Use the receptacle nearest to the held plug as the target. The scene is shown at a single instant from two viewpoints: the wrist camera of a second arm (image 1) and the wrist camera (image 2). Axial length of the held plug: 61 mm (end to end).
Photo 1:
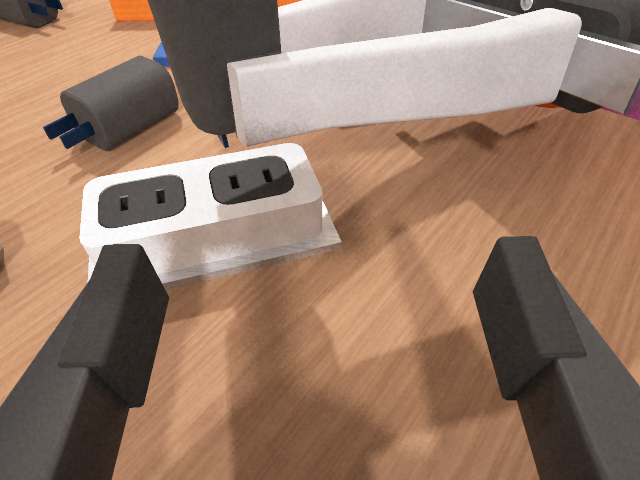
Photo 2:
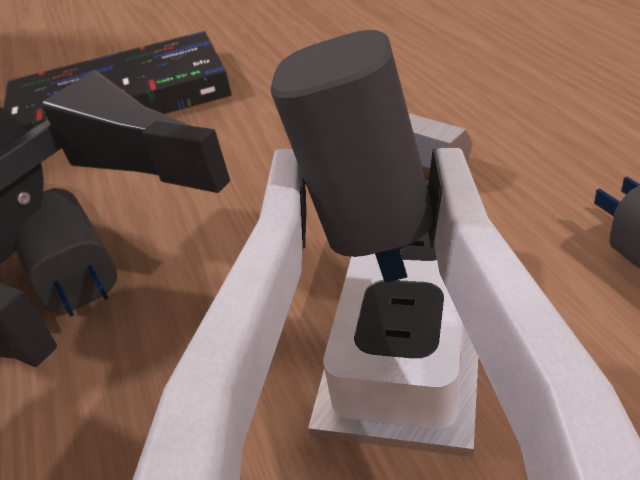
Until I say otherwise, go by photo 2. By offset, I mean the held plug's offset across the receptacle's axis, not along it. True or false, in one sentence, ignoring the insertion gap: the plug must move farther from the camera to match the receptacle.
False, it must not move farther from the camera.

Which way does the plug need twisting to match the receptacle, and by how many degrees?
Clockwise, 12°

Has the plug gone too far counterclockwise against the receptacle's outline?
Yes

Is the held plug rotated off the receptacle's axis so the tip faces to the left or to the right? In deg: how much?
11° right

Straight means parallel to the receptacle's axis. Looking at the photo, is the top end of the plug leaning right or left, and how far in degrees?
Left, 11°

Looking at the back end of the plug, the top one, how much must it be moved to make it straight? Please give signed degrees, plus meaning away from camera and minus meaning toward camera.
-5°
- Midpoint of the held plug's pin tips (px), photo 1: [240, 135]
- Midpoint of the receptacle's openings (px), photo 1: [251, 178]
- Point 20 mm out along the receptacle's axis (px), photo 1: [243, 132]
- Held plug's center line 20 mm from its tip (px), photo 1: [230, 87]
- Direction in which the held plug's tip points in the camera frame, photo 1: [-0.01, 0.50, 0.87]
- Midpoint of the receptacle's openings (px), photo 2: [399, 316]
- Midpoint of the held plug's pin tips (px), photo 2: [394, 264]
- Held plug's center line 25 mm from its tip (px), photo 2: [370, 190]
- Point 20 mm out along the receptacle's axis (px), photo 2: [396, 266]
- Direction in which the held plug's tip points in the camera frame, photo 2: [0.31, 0.78, 0.54]
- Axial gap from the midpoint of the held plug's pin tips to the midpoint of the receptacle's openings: 19.6 mm
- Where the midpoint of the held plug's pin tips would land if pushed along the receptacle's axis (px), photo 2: [398, 313]
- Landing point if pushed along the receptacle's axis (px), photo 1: [248, 180]
